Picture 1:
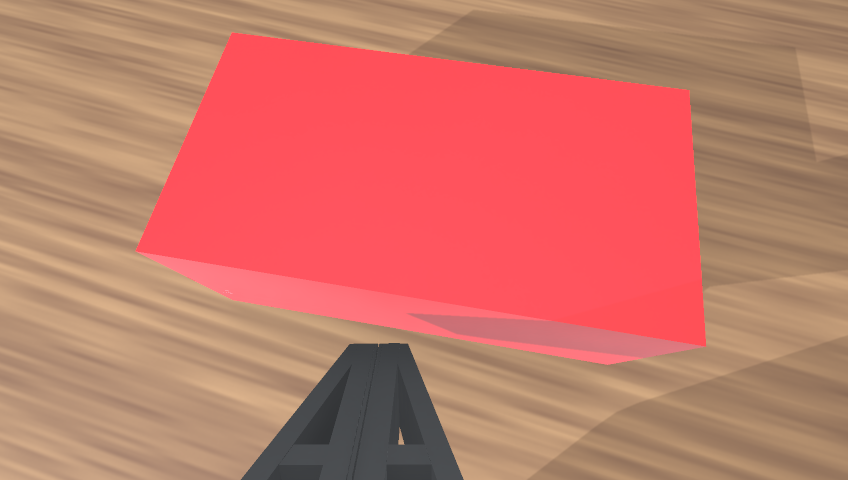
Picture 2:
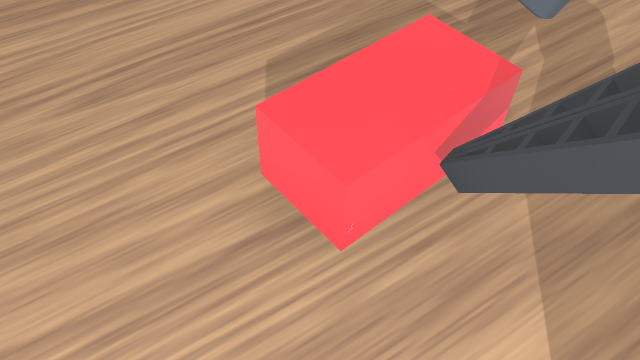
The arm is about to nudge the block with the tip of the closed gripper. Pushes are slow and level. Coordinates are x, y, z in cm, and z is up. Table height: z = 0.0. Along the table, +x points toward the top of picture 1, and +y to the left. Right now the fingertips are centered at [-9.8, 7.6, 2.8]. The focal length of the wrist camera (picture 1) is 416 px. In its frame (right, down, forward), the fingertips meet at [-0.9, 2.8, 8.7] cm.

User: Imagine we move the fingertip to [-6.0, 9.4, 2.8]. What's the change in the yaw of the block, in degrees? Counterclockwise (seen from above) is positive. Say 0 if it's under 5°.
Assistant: -27

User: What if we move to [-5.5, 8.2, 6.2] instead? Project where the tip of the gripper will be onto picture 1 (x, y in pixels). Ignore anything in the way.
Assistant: [336, 98]
